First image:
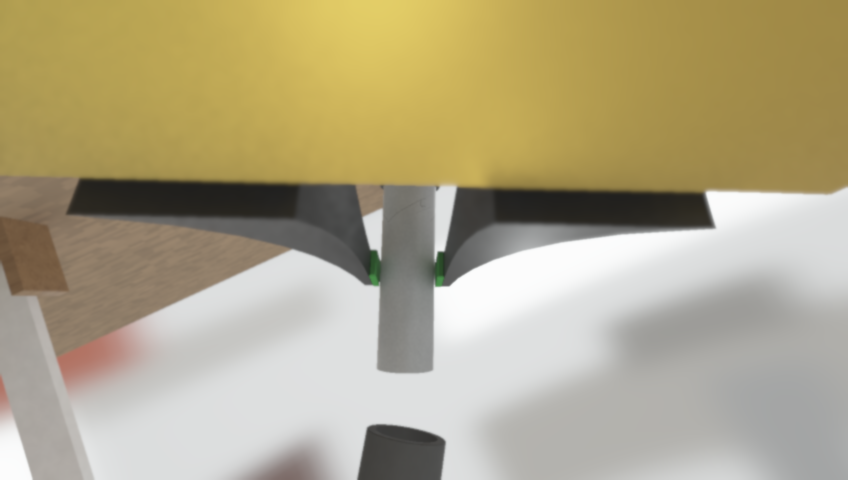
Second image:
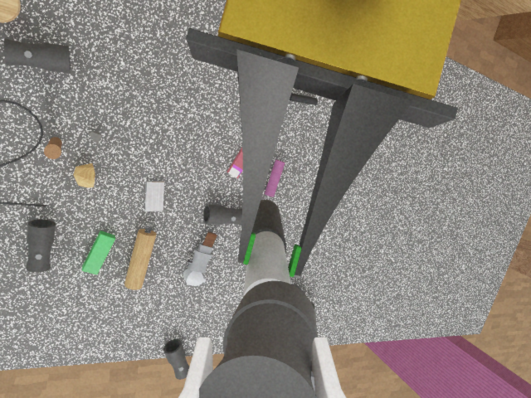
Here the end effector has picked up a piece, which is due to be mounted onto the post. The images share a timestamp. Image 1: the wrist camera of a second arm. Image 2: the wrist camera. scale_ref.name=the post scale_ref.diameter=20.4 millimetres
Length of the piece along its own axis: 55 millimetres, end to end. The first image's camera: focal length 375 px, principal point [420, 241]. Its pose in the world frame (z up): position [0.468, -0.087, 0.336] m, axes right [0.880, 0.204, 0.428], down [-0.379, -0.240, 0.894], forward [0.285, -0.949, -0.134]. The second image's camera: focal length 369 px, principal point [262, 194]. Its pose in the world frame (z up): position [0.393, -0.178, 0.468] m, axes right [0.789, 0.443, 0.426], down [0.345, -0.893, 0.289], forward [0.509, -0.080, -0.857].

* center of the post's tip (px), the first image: [405, 368]
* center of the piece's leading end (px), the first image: [406, 433]
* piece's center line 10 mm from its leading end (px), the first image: [401, 466]
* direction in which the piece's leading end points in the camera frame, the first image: [0.16, -0.94, 0.30]
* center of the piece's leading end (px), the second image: [275, 320]
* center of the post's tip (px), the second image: [268, 302]
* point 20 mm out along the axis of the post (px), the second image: [269, 329]
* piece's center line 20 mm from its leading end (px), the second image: [271, 344]
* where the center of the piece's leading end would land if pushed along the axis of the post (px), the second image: [273, 293]
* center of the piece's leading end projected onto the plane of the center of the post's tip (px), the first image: [408, 370]

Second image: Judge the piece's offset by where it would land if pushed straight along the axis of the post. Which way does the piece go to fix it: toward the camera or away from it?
Away from the camera, 3.6 mm.

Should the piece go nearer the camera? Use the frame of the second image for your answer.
No

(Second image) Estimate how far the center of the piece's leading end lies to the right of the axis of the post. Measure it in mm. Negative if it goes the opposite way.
2.4

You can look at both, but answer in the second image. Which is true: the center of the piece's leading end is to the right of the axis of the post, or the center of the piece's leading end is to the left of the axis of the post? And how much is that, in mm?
2.4 mm right

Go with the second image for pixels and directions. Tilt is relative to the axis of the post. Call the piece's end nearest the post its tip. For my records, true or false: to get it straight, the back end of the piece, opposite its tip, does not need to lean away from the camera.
False

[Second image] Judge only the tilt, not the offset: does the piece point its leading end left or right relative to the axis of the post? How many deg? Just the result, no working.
5.5° right

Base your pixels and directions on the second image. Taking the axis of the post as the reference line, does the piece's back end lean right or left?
left
